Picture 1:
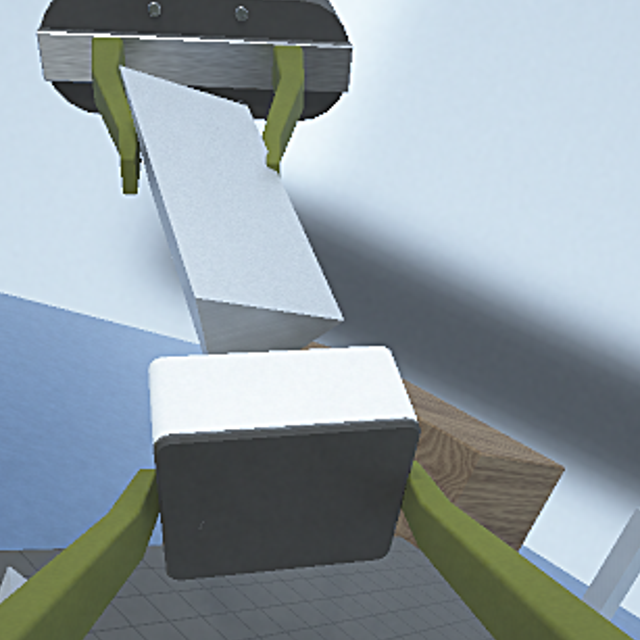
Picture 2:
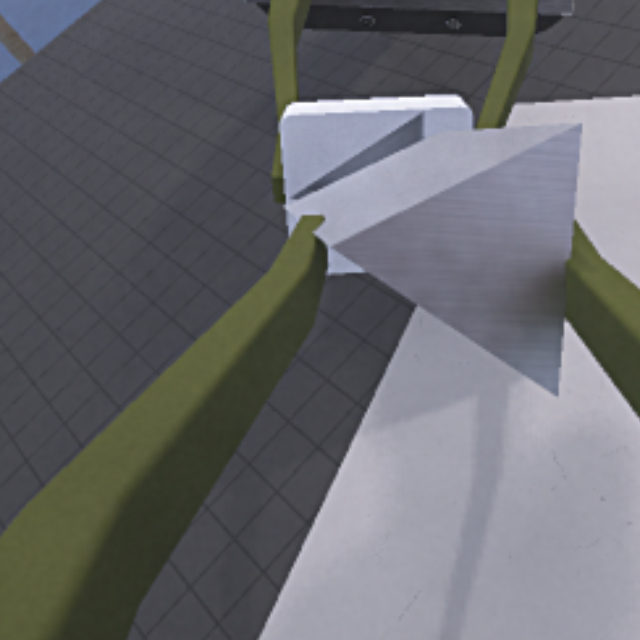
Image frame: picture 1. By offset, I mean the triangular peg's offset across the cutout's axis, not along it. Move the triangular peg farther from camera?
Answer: Yes

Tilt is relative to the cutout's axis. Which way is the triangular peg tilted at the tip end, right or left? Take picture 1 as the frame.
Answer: Right

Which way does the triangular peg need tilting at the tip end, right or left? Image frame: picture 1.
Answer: Left

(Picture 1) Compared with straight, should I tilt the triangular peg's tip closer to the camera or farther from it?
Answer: Closer to the camera.

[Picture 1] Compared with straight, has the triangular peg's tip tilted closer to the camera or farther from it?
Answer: Farther from the camera.
